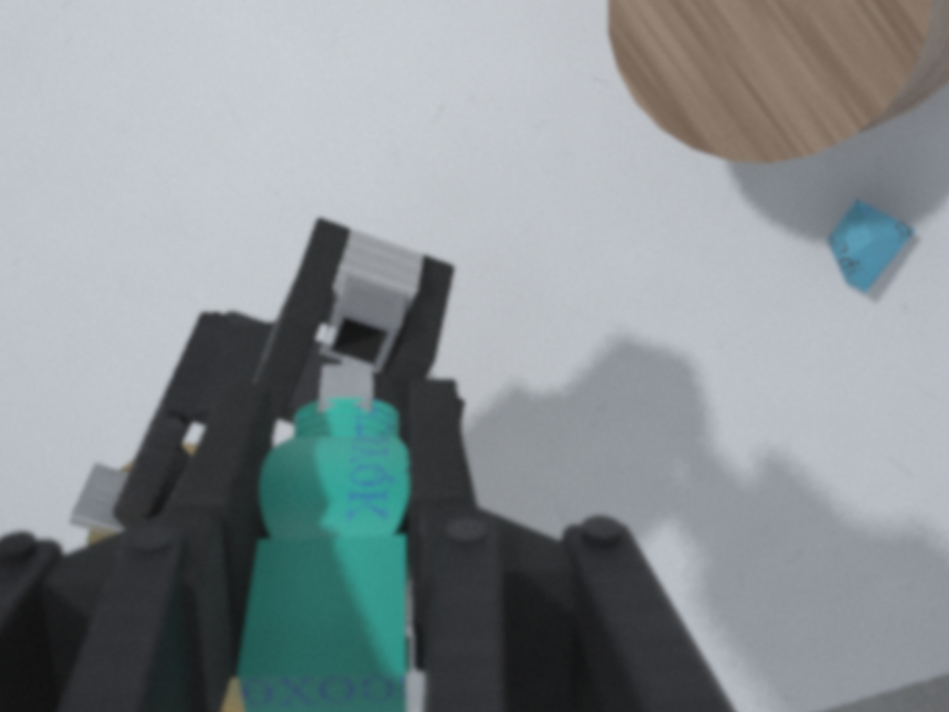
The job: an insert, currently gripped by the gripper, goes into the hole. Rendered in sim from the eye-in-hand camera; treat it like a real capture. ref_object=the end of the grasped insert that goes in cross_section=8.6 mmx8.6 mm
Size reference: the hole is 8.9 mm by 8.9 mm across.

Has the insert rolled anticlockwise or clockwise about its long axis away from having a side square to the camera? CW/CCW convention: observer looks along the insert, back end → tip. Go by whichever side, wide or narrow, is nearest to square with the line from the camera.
anticlockwise

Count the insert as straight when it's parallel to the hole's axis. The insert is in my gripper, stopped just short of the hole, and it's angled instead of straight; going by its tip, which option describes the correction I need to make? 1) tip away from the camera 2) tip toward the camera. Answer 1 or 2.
2

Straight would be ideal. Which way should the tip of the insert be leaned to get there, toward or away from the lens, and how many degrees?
Toward the lens, 2°

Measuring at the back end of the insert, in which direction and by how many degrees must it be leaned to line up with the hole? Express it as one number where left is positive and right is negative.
+6°

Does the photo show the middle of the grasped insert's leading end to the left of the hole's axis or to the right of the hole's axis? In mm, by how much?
0.0 mm

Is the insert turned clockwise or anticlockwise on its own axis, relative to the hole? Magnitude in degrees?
21 degrees anticlockwise

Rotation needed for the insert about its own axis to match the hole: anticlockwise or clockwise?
clockwise

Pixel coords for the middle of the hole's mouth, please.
[359, 341]

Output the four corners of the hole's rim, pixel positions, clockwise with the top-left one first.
[343, 315], [389, 331], [374, 365], [329, 350]

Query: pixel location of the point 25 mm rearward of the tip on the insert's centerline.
[341, 485]

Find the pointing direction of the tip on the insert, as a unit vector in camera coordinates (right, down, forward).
[-0.03, -0.56, 0.83]

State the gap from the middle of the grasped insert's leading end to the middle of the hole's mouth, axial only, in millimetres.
11.9

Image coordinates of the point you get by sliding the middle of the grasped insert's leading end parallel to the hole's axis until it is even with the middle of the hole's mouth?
[359, 341]

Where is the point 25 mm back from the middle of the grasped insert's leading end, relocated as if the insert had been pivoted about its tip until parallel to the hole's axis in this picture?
[324, 487]

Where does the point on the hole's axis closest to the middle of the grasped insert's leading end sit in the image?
[349, 383]
